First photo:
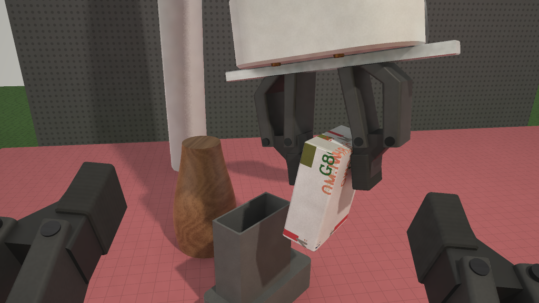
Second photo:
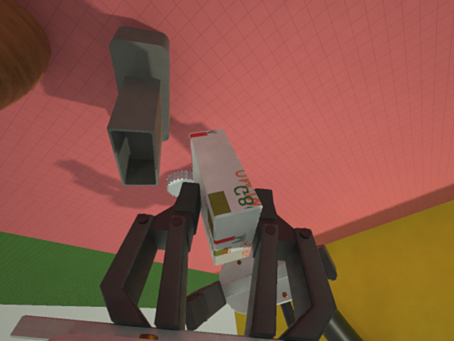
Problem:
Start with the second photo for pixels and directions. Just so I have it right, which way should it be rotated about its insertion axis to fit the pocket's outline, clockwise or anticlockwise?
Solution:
Clockwise

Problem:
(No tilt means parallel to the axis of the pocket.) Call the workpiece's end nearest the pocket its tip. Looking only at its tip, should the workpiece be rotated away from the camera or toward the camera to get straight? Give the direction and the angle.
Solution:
Toward the camera, 6°

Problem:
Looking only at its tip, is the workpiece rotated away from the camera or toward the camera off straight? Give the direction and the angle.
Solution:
Away from the camera, 6°

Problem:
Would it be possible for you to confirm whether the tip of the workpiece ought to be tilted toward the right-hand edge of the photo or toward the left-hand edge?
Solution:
It ought to be tilted toward the right-hand edge.

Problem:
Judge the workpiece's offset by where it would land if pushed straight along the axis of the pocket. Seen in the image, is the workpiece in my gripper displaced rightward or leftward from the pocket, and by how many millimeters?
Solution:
Rightward, 44 mm

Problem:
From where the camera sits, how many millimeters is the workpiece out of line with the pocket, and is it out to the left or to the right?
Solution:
44 mm, to the right

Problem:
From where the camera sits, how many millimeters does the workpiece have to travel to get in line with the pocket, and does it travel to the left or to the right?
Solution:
44 mm, to the left
